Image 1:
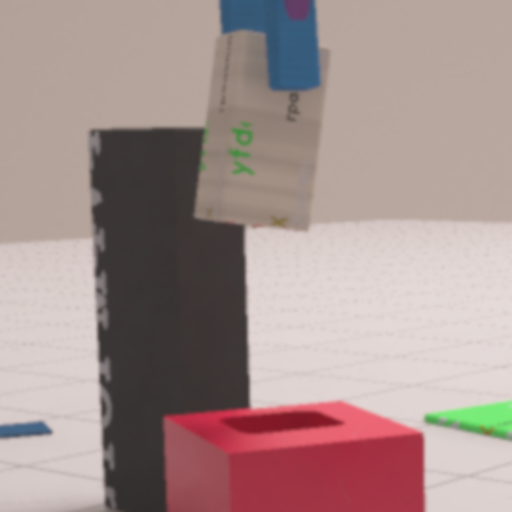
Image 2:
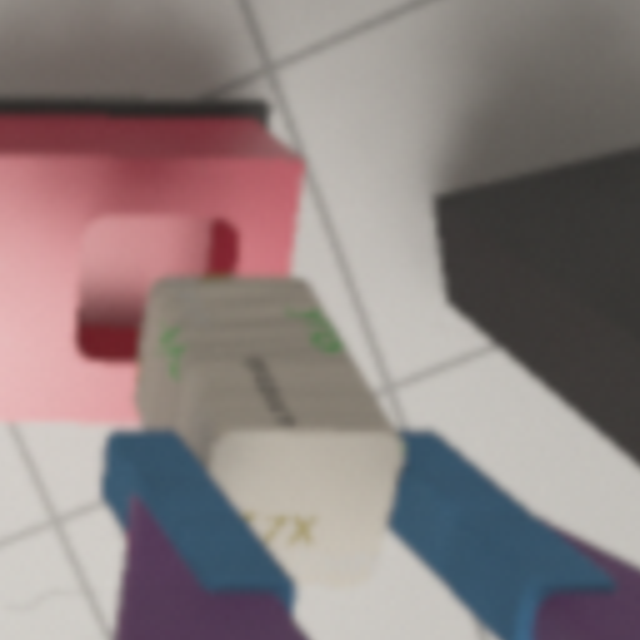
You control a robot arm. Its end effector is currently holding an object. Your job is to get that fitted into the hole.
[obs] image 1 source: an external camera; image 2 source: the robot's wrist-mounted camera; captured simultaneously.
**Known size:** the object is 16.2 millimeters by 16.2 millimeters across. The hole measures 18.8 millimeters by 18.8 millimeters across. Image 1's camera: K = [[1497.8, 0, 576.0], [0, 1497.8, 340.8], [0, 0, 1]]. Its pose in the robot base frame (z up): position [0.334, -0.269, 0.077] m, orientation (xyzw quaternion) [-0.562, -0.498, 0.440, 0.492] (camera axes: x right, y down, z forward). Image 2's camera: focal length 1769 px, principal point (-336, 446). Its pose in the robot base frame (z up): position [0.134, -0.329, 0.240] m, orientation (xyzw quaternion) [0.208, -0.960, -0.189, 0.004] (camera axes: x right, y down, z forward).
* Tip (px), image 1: (251, 224)
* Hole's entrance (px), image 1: (281, 421)
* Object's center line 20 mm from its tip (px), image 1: (265, 109)
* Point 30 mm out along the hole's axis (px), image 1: (276, 252)
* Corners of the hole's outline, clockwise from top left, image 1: (213, 418), (312, 409), (351, 424), (246, 435)
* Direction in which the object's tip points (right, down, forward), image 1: [-0.13, 0.99, 0.04]
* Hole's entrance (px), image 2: (156, 291)
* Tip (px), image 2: (220, 346)
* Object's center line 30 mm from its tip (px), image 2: (291, 502)
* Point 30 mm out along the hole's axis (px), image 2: (208, 371)
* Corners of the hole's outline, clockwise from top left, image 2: (84, 215), (244, 217), (225, 366), (71, 362)
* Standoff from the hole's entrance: 34.8 mm
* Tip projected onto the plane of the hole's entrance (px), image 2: (156, 256)
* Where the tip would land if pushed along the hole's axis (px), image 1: (257, 424)
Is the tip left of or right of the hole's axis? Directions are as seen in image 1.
Left
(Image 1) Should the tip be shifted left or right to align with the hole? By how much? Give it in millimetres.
Right, 4.1 mm
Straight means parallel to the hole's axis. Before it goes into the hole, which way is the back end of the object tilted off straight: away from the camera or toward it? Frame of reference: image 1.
The back end is tilted 3° away from the camera.
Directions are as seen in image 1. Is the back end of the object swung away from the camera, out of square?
Yes
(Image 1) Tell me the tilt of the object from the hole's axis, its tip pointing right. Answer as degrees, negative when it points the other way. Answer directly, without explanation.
-9
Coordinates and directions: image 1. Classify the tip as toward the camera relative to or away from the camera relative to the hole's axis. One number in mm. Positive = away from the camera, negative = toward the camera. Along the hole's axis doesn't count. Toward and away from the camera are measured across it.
-1.7
